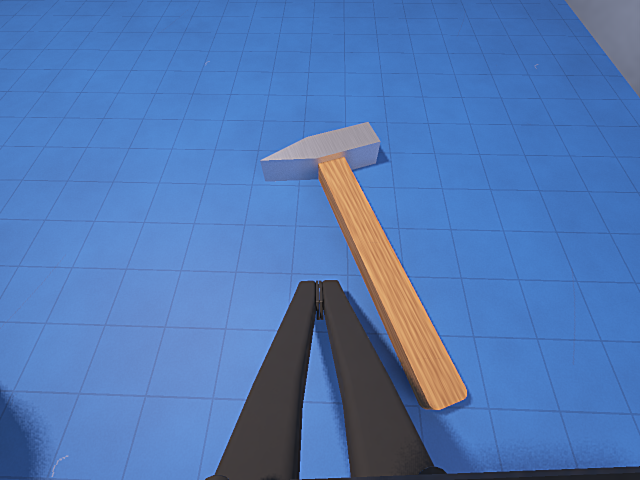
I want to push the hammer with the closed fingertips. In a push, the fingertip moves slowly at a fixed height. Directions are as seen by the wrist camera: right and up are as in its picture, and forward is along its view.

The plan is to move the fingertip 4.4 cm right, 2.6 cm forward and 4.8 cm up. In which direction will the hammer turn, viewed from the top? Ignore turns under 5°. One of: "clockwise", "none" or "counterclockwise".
counterclockwise

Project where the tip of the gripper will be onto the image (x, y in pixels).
(388, 205)

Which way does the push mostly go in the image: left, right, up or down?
up
